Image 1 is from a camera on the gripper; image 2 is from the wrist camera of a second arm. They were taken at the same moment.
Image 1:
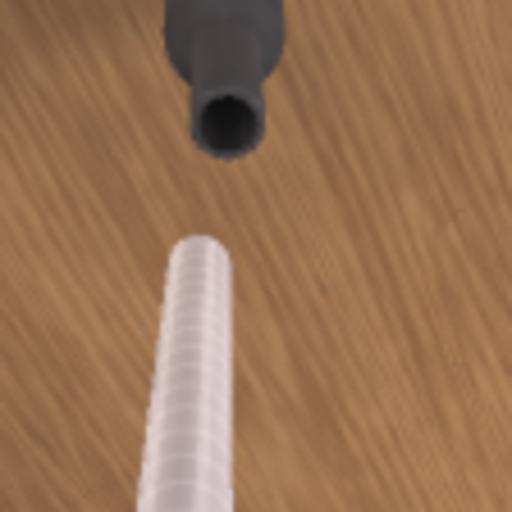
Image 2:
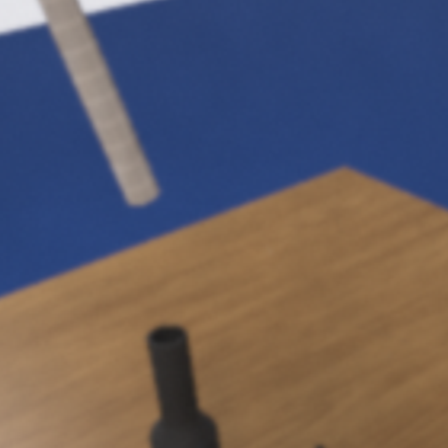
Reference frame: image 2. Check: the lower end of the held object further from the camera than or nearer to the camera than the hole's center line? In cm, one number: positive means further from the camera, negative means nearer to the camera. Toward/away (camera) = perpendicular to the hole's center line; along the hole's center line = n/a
-0.5
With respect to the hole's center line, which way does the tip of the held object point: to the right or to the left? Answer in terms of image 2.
right
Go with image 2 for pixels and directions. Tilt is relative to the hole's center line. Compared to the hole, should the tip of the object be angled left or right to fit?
Left.
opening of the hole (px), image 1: (227, 124)
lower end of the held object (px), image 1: (199, 266)
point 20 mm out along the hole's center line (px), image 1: (229, 177)
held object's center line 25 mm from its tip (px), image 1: (196, 320)
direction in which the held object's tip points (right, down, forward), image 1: [0.01, -0.50, 0.87]
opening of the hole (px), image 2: (166, 334)
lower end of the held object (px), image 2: (143, 196)
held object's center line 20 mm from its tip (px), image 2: (114, 128)
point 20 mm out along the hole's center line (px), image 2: (156, 278)
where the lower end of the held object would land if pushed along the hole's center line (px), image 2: (168, 343)
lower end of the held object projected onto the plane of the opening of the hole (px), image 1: (199, 126)
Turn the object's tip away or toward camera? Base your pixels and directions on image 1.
toward
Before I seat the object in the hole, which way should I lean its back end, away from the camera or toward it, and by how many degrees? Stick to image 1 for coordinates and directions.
Away from the camera, by 13 degrees.
